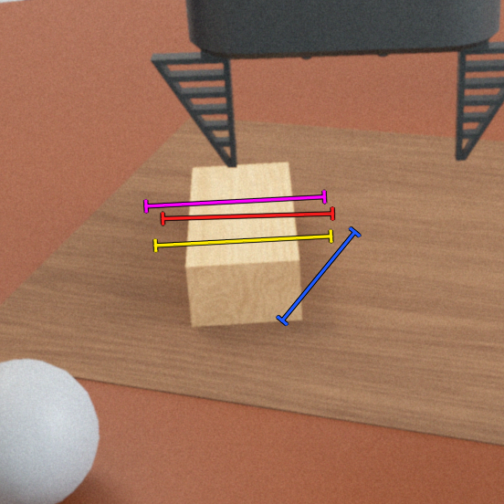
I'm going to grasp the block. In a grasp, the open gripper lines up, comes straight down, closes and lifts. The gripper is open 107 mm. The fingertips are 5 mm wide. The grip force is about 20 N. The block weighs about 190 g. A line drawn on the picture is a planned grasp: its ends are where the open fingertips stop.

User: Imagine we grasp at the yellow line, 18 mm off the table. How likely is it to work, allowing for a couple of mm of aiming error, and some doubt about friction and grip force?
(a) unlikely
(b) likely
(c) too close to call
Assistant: b
